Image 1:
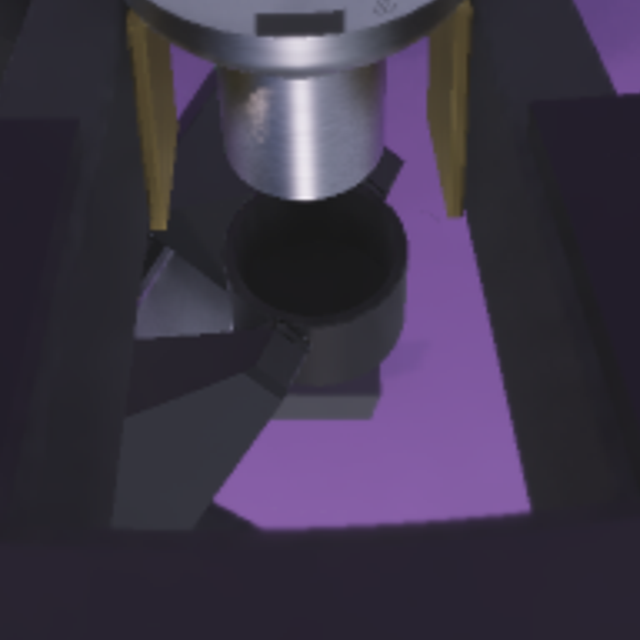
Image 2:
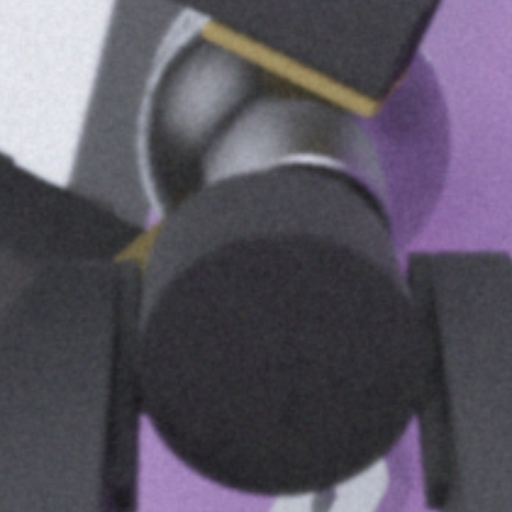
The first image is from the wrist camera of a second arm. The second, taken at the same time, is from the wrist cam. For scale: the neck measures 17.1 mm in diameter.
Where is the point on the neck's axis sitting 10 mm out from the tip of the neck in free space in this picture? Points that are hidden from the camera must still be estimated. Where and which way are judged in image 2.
(305, 288)
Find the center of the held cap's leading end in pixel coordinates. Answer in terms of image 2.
(271, 289)
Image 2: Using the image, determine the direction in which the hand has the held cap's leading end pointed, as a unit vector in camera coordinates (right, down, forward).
[-0.02, -0.31, 0.95]
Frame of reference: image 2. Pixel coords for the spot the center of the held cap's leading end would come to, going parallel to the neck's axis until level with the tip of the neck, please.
(270, 223)
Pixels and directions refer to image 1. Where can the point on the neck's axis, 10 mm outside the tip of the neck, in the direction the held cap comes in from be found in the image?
(306, 196)
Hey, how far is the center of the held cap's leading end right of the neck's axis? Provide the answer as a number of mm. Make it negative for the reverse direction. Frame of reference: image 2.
-2.8
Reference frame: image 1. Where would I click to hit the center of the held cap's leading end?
(315, 247)
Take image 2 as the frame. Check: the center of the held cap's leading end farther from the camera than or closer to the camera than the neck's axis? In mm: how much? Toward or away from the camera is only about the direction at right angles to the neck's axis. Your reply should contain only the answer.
2.3 mm closer
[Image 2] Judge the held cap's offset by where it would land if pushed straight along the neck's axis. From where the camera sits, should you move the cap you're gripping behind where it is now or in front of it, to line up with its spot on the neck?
Behind
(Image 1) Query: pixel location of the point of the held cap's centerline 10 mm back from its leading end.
(317, 291)
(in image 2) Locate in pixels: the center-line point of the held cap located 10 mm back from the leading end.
(278, 341)
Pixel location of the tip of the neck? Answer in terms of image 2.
(302, 245)
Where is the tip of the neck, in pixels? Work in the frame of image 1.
(304, 139)
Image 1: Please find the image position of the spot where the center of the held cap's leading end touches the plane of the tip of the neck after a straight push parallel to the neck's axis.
(312, 164)
